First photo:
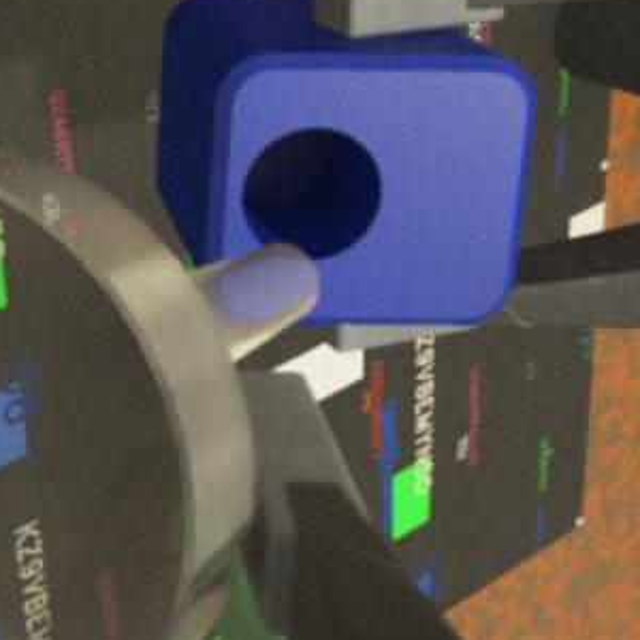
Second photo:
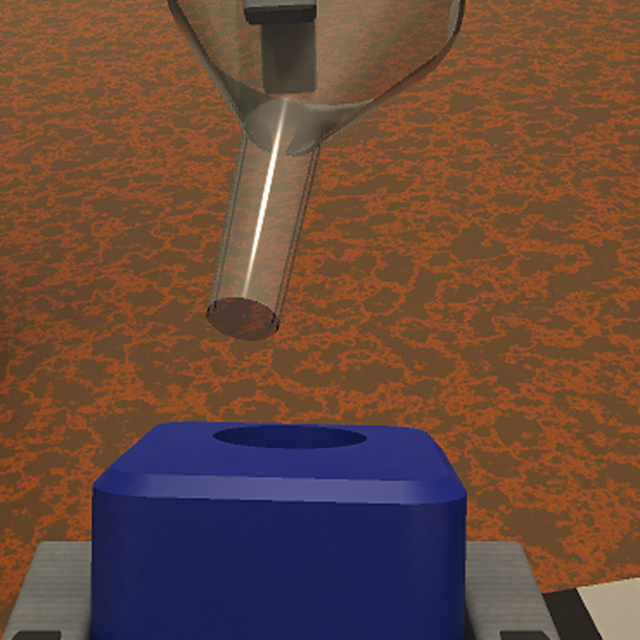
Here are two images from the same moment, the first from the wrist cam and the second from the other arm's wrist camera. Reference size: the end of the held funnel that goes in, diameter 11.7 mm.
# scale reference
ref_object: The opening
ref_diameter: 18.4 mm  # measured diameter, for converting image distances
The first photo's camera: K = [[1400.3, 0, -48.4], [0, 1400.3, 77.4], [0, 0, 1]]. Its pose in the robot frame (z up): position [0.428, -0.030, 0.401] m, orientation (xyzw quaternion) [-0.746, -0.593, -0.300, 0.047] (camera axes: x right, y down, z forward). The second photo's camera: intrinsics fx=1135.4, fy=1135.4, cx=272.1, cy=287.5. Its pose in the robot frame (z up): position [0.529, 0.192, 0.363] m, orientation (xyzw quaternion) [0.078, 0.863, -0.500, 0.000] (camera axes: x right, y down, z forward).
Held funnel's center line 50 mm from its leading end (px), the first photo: [68, 387]
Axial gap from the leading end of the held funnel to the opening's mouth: 14 mm
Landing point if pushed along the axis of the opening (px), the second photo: [241, 427]
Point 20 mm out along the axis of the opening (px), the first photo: [357, 252]
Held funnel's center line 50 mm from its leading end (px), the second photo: [300, 50]
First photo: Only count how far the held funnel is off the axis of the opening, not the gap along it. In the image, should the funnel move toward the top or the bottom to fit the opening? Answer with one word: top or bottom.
top
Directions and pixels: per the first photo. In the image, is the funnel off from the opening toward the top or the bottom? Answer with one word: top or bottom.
bottom
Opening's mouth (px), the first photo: [311, 195]
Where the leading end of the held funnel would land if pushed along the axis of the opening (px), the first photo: [256, 241]
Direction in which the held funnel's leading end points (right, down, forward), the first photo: [0.59, -0.08, 0.81]
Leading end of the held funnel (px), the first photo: [282, 281]
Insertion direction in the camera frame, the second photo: [-0.02, 1.00, 0.02]
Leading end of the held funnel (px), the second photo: [242, 319]
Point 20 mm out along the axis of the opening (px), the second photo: [292, 268]
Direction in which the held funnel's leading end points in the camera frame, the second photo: [-0.16, 0.80, -0.58]
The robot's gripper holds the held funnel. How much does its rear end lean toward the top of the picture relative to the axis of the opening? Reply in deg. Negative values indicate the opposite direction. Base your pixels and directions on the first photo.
7
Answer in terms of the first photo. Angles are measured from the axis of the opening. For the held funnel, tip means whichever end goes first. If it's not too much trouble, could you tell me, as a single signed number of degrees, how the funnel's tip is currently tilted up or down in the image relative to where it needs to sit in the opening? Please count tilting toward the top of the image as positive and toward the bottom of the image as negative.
-7°
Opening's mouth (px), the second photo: [289, 436]
